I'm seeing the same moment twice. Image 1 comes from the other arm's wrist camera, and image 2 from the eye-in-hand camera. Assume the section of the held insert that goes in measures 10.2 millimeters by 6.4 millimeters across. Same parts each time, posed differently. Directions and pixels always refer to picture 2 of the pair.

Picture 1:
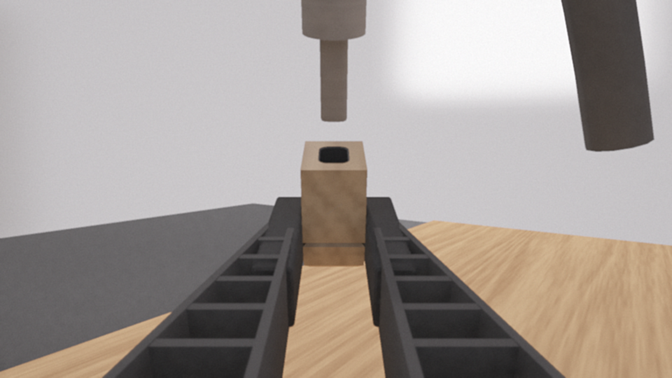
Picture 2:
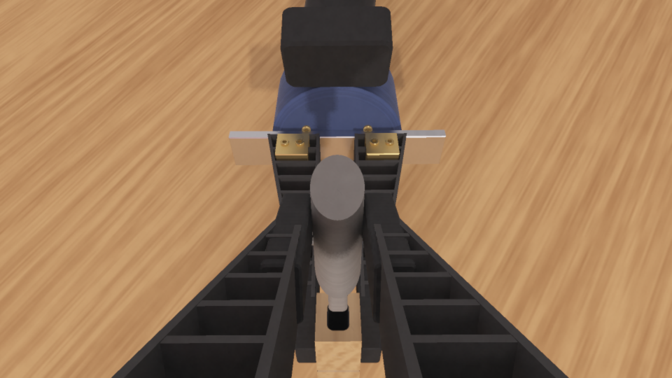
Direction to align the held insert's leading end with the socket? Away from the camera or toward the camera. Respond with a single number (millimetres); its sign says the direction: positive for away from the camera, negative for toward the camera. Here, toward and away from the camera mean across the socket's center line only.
0.0
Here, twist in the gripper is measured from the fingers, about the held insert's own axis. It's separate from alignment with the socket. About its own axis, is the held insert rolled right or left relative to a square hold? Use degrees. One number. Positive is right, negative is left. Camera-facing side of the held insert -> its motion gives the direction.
0
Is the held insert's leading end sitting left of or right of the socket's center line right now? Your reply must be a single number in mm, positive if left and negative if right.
0.0
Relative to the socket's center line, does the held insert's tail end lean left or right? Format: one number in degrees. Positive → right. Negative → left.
0
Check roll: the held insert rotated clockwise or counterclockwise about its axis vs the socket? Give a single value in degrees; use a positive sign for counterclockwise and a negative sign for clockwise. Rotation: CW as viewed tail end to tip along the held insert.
0
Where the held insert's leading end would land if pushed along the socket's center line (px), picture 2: (338,316)
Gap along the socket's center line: 10.4 mm

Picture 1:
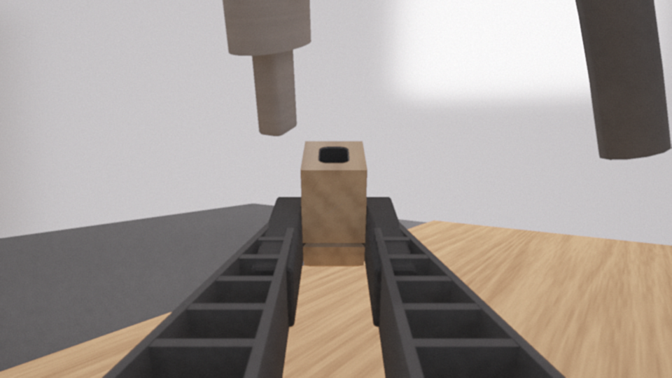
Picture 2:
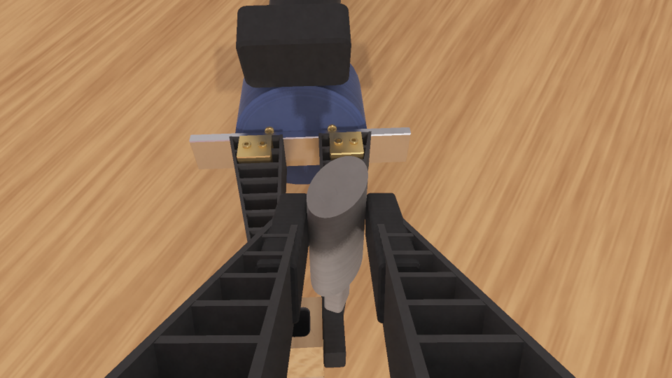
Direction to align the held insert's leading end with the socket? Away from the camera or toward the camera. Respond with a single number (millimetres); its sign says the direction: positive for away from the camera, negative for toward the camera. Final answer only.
-2.4
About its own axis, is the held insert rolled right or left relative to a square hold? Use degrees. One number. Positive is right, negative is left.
-21
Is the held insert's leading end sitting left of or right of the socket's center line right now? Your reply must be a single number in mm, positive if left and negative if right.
-13.8
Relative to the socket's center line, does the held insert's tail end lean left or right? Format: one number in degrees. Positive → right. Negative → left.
1
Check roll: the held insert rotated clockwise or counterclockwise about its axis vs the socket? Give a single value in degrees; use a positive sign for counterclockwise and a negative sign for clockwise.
-23
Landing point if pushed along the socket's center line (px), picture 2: (337,312)
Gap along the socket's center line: 7.9 mm

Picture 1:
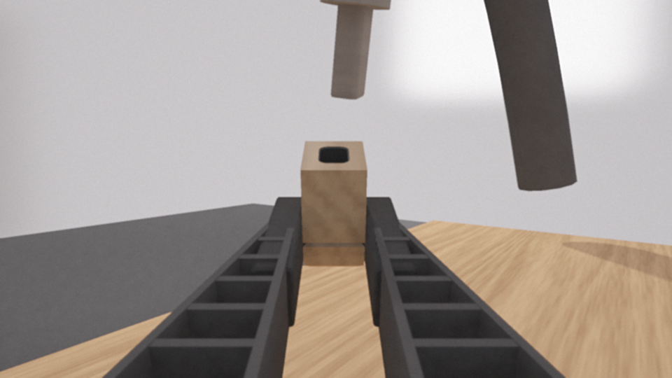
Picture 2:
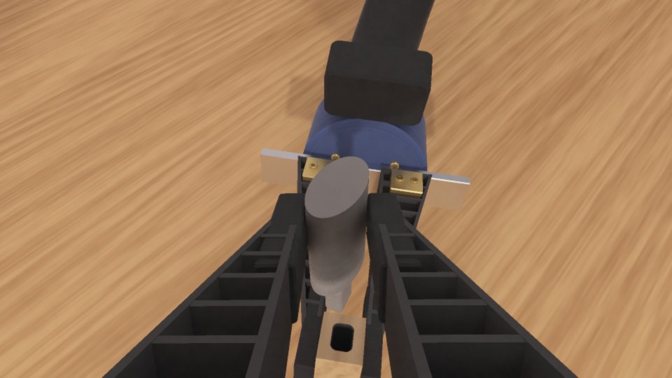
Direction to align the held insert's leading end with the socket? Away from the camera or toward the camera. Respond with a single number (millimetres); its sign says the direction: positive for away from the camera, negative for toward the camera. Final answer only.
-3.1
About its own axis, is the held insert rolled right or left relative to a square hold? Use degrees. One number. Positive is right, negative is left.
-25
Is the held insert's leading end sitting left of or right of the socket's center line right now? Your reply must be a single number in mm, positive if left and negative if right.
3.3
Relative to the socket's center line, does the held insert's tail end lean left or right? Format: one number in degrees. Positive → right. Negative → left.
-5
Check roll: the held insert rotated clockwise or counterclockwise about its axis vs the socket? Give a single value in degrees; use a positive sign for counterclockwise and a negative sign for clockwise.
-17
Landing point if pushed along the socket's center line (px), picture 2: (334,328)
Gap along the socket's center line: 16.3 mm
